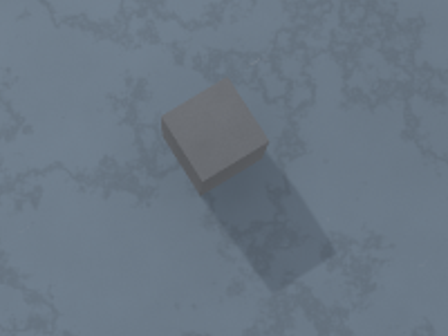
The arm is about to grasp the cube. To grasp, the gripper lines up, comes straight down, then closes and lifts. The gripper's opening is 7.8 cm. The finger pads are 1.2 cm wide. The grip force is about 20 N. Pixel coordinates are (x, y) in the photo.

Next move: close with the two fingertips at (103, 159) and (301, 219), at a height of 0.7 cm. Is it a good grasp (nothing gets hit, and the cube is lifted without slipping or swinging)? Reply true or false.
false
